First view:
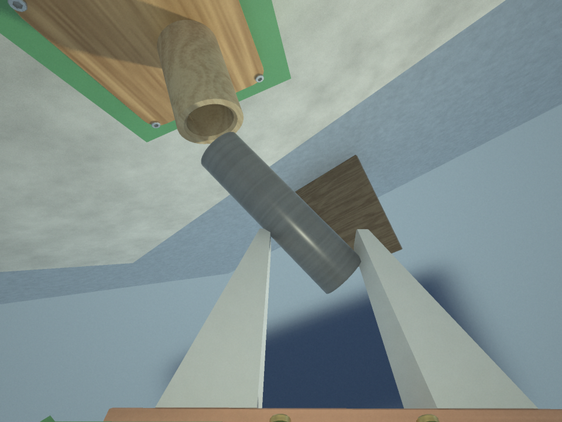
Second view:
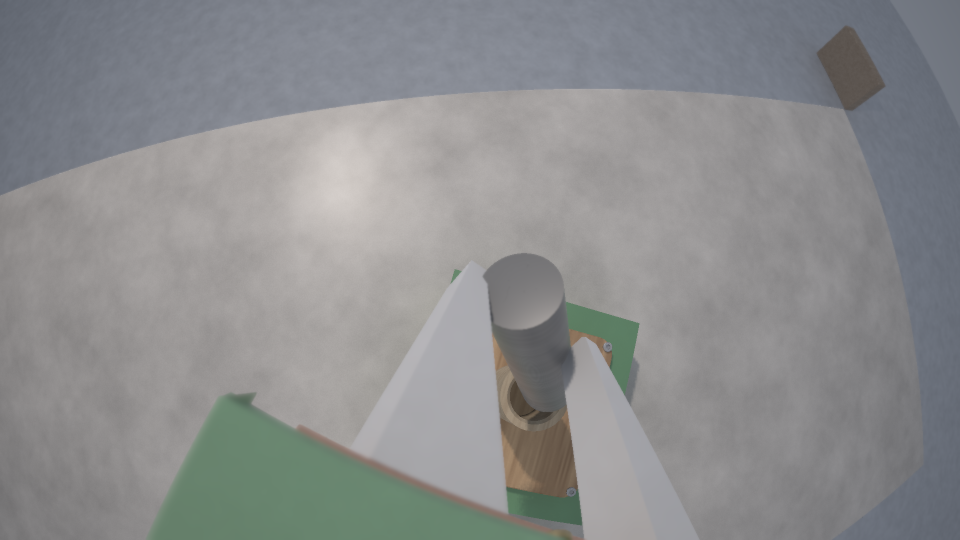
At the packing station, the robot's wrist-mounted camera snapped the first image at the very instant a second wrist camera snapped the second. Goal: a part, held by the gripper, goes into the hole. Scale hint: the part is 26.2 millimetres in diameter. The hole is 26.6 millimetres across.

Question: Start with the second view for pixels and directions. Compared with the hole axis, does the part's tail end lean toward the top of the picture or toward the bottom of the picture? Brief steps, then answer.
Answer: Tip at (548, 386)
50 mm back along its center line: (537, 348)
If it were straight, that would be at (582, 387)
The difference has a component of 40.8 px toward the top of the picture
At about 2.58 px/mm, that's 40.8 / 2.58 = 15.8 mm
Its tail end leans asin(15.8 / 50) = 18° that way, so its tip points toward the bottom of the picture
=> up
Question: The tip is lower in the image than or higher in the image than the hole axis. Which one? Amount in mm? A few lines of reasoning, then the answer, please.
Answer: Tip at (548, 386), hole at (535, 396)
Gap along the axis ≈ 14.0 mm
Pushed straight in, it lands at (541, 386)
Its miss has a component of 9.9 px toward the top of the picture
Scale that way ≈ 1.91 px/mm
Offset = 9.9 / 1.91 = 5.2 mm
=> higher, 5.2 mm
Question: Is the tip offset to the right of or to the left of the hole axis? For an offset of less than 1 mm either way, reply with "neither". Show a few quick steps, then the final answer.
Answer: Tip at (548, 386), hole at (535, 396)
Gap along the axis ≈ 14.0 mm
Pushed straight in, it lands at (541, 386)
Its miss has a component of 5.6 px to the right
Scale that way ≈ 1.87 px/mm
Offset = 5.6 / 1.87 = 3.0 mm
=> right
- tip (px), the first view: (219, 149)
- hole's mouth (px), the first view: (211, 123)
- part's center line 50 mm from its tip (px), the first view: (281, 212)
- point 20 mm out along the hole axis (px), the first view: (220, 153)
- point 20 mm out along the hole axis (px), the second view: (545, 397)
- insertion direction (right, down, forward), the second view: [-0.12, 0.24, 0.96]
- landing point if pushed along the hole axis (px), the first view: (213, 130)
